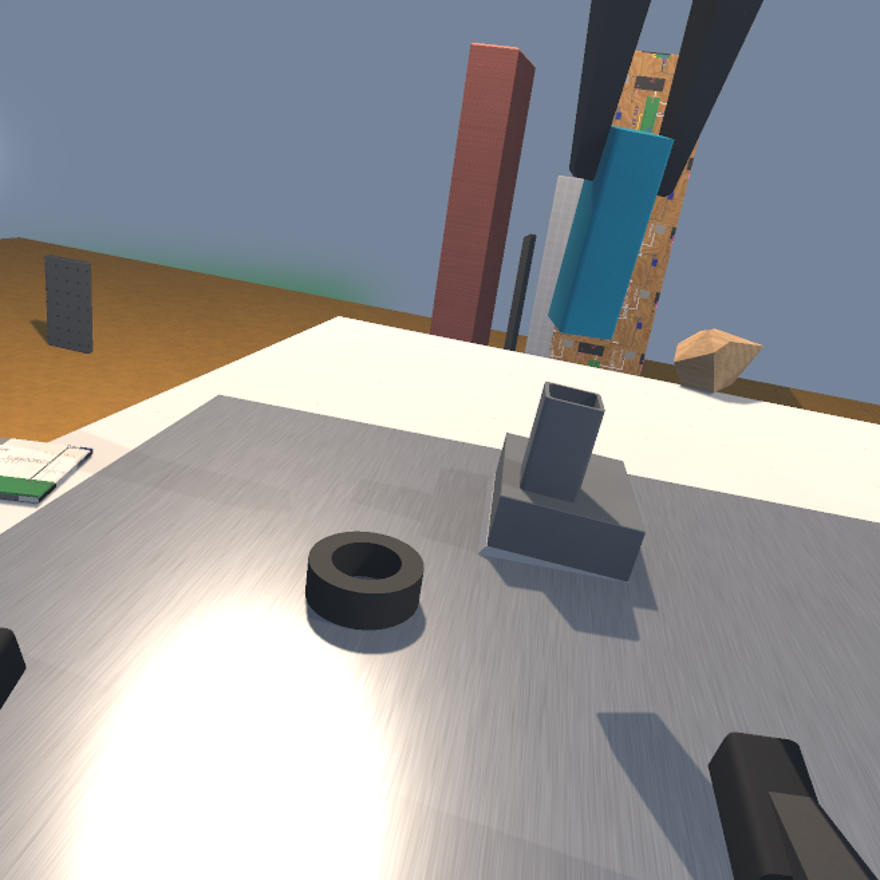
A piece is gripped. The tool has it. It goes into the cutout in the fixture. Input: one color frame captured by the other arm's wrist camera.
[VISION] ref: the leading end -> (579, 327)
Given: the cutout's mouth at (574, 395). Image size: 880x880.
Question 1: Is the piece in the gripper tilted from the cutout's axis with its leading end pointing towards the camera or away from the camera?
Away
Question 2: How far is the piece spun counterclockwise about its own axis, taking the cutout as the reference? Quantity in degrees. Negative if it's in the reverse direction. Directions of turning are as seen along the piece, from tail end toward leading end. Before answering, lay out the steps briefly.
Across its leading end, its midline runs from (553, 323) to (604, 330)
Matched to the cutout, that would run from (552, 321) to (605, 333)
So it's rolled about 15° counterclockwise
Final answer: 15
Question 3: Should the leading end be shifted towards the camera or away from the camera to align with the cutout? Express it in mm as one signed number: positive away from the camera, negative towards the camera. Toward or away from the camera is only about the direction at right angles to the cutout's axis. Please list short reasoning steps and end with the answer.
Leading end at (579, 327), cutout at (574, 395)
Gap along the axis ≈ 31.3 mm
Pushed straight in, it lands at (553, 413)
Its miss has a component of 22.6 px towards the camera
Scale that way ≈ 0.77 px/mm
Offset = 22.6 / 0.77 = 29.4 mm
Final answer: 29.4
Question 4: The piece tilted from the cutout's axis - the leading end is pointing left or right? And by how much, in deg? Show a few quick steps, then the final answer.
Leading end at (579, 327)
50 mm back along its center line: (623, 172)
If it were straight, that would be at (624, 171)
The difference has a component of 0.1 px right
At about 3.32 px/mm, that's 0.1 / 3.32 = 0.0 mm
Its tail end leans asin(0.0 / 50) = 0° that way
Final answer: 0°
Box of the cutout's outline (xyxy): [548, 382, 601, 409]
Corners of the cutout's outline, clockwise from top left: (548, 382), (596, 394), (601, 409), (549, 397)
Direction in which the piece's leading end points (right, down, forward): [-0.18, 0.88, 0.44]
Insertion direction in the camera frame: [-0.20, 0.92, 0.35]
